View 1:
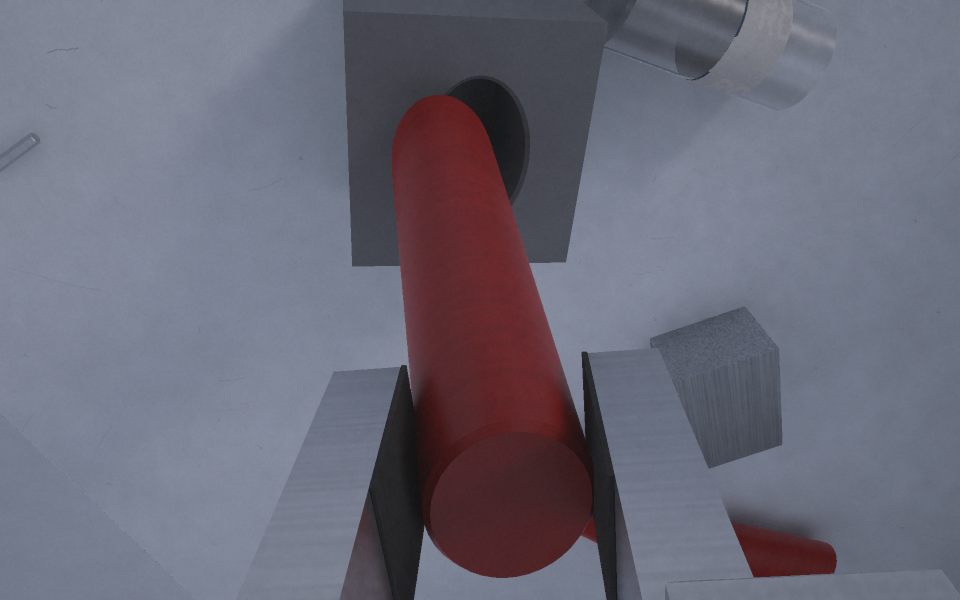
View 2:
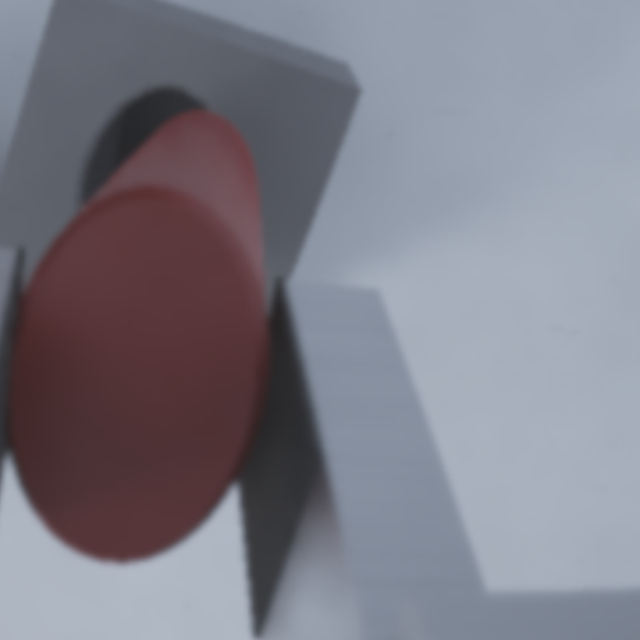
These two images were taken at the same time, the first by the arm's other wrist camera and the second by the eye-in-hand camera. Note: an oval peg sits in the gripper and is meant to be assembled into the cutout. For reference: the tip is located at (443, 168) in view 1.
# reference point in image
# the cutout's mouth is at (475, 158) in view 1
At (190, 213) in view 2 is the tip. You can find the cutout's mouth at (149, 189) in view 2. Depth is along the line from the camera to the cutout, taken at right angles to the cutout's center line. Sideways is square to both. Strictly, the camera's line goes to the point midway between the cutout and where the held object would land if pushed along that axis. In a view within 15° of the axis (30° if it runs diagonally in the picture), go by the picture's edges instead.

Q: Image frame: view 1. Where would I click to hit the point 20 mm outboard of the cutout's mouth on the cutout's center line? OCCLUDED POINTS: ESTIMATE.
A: (489, 196)
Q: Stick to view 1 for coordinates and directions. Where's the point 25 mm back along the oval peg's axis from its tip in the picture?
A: (455, 230)
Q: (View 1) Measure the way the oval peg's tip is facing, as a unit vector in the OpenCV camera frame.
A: [-0.14, -0.65, 0.75]
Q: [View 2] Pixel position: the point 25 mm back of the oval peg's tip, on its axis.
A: (180, 242)
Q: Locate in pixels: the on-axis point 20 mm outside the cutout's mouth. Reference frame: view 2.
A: (132, 217)
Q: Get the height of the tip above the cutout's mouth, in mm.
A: 6.0 mm
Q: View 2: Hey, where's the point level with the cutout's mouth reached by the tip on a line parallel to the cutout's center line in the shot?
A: (193, 205)
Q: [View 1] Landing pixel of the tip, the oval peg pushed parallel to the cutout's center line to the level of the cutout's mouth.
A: (440, 157)
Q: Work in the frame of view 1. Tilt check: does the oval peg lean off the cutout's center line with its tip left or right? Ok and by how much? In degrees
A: right, 2 deg
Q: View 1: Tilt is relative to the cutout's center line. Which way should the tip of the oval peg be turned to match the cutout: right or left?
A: Left
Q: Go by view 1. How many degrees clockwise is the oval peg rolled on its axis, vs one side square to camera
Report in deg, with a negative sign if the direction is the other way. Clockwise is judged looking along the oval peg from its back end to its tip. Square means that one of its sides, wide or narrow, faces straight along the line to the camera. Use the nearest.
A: 3
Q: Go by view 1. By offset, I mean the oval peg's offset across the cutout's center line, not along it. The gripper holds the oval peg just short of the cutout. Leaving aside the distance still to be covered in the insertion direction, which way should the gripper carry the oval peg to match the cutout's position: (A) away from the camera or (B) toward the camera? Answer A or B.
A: A
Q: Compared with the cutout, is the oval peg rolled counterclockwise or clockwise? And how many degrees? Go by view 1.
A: counterclockwise, 10 deg
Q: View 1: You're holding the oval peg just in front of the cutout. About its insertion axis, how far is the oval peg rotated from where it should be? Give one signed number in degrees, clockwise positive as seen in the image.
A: -10°
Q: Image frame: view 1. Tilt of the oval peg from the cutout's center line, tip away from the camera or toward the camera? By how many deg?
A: toward, 5 deg
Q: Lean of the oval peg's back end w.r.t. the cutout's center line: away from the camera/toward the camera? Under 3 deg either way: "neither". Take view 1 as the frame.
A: away
